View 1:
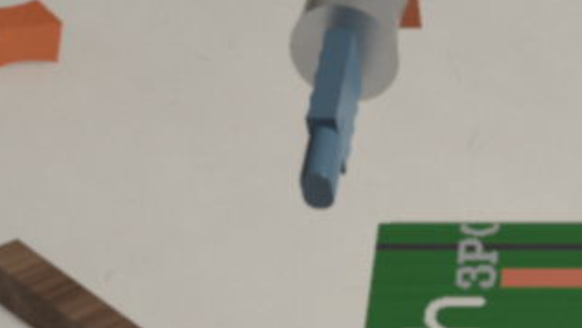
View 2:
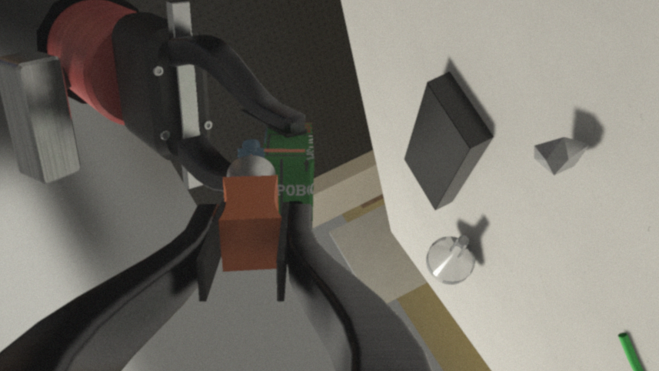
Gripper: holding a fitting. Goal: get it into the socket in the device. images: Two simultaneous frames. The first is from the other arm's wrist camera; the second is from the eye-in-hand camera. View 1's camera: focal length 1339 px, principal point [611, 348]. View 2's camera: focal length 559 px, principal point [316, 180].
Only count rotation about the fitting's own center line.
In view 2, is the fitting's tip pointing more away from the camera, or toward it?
away

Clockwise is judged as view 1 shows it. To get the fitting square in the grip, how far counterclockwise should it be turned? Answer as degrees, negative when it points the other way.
0

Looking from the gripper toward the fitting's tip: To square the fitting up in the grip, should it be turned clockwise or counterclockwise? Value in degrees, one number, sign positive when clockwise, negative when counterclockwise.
0
